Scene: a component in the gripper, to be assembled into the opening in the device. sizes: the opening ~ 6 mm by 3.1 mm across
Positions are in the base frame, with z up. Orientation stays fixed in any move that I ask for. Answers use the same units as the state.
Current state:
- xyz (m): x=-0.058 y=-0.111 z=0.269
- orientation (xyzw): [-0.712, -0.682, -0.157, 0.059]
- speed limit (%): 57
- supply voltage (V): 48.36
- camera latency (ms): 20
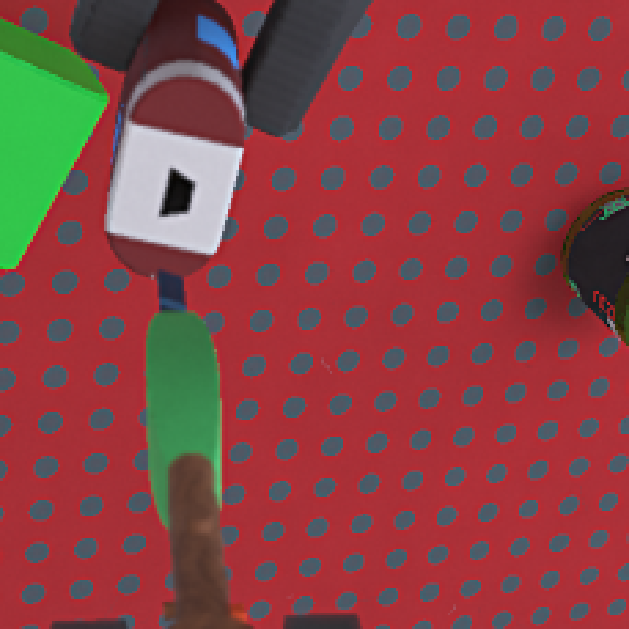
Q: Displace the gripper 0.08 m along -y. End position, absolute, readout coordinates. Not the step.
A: x=-0.058 y=-0.191 z=0.269
